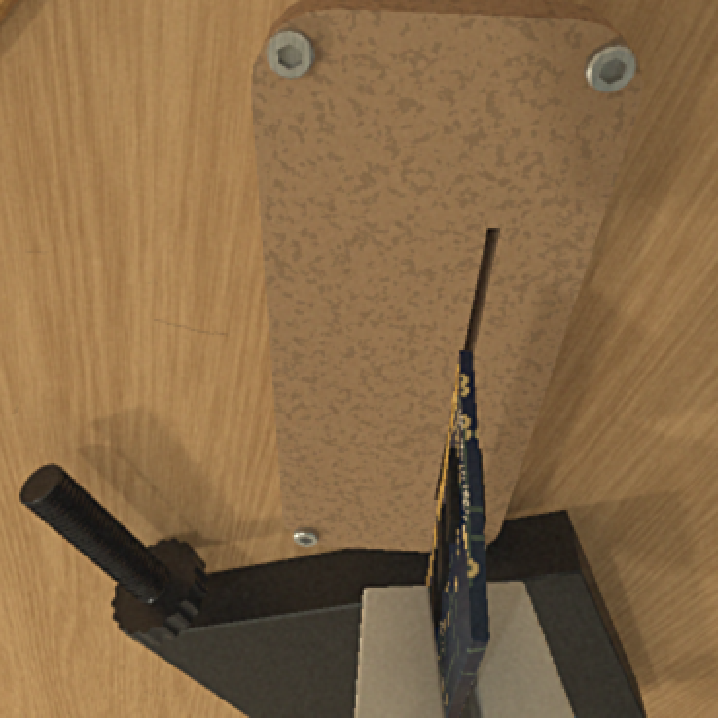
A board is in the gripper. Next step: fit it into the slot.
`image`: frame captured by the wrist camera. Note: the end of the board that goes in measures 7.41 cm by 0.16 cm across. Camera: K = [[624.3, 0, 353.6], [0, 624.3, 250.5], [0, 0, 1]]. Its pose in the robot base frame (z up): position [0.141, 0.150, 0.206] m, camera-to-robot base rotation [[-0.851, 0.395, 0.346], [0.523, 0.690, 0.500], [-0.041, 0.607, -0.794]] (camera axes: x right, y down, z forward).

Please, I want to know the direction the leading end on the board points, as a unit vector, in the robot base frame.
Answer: [-0.09, -0.05, -0.99]
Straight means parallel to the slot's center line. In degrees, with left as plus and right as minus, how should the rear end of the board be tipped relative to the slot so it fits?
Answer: -4°
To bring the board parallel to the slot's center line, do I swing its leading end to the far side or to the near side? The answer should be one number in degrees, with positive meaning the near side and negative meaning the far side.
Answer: -5
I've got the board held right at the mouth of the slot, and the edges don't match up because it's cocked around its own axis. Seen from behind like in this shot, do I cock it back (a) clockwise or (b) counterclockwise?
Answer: a
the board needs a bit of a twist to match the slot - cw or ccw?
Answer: cw
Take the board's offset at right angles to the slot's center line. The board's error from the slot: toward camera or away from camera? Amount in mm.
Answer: Toward camera, 0.9 mm.
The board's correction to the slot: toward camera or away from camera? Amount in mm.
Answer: Away from camera, 0.9 mm.
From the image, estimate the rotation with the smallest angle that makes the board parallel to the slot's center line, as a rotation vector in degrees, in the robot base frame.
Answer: [3, -5, 0]
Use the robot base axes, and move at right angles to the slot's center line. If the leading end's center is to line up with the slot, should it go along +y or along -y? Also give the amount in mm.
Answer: 2.6 mm +y
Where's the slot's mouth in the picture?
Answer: (460, 390)
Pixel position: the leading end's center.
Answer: (443, 495)
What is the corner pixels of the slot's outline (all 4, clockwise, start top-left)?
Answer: (486, 233), (499, 234), (443, 497), (434, 497)
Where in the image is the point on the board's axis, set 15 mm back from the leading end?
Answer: (445, 597)
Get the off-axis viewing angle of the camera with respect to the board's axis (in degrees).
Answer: 64
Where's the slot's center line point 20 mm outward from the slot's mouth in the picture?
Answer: (472, 487)
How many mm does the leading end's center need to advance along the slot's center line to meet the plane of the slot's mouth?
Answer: 21.6 mm
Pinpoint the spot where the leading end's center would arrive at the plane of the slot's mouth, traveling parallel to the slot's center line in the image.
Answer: (435, 389)
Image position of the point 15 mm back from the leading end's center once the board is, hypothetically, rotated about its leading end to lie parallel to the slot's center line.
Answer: (451, 593)
